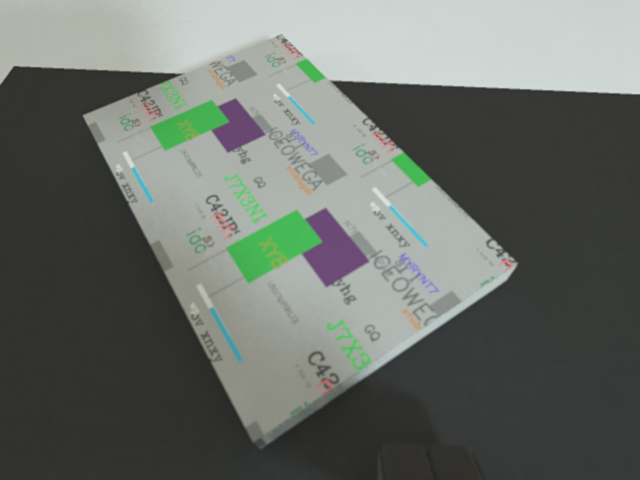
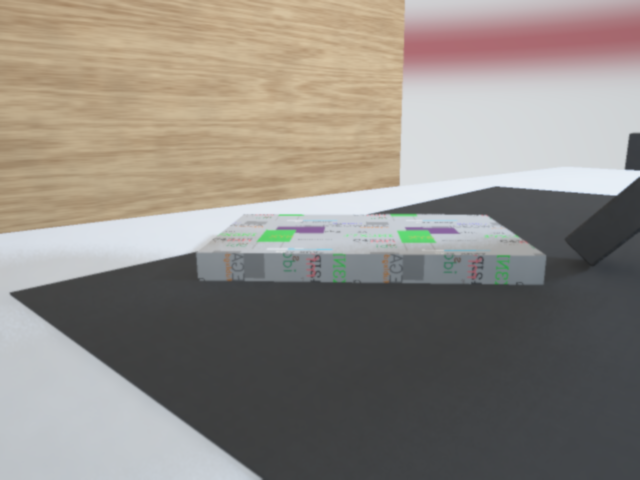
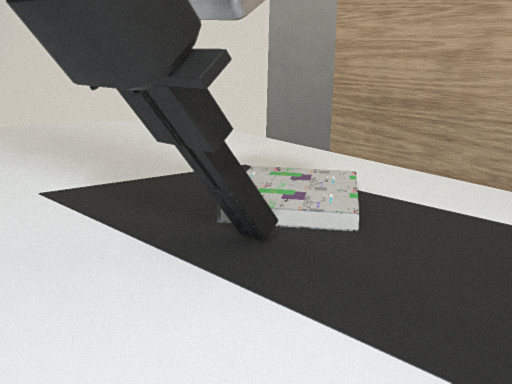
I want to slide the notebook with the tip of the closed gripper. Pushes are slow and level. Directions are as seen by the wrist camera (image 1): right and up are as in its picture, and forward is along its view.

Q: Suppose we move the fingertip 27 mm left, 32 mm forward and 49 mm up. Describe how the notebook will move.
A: It slides along with almost no turn.

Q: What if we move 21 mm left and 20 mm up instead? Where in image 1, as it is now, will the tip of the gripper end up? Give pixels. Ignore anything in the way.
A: (335, 389)
